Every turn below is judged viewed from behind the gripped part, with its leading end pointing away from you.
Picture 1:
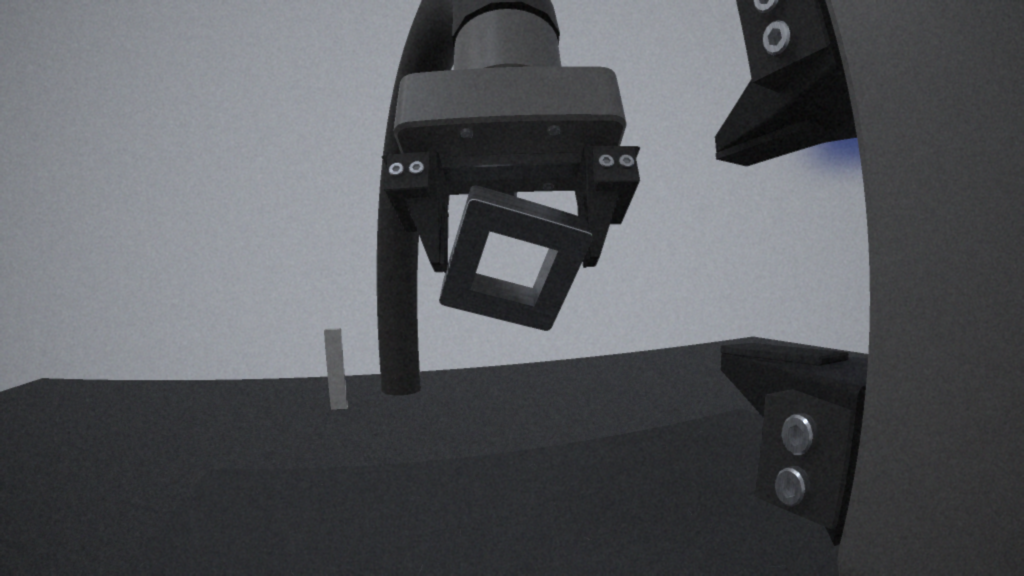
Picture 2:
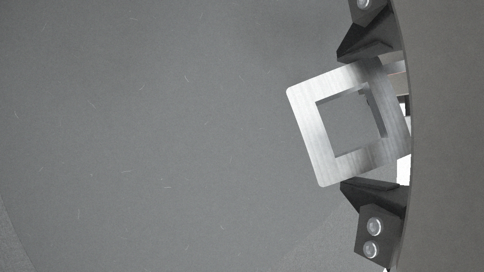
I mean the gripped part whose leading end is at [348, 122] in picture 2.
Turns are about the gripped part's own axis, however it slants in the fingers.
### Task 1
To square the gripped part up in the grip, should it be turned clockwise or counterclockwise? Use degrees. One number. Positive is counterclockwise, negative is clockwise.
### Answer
-20
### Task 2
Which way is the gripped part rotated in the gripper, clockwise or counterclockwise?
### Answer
Counterclockwise
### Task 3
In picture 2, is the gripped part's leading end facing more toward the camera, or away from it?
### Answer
Away
